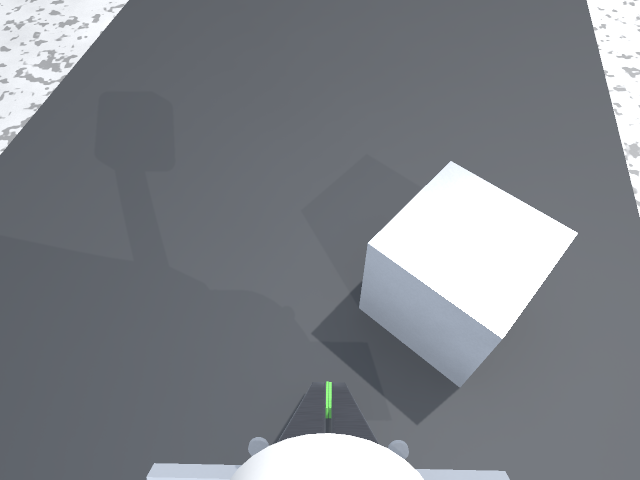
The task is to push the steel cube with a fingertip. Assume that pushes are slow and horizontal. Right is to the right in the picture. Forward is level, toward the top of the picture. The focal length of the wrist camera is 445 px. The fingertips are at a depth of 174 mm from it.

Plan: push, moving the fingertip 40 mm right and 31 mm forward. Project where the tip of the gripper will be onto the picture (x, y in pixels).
(421, 312)

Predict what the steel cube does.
It slides along with almost no turn.
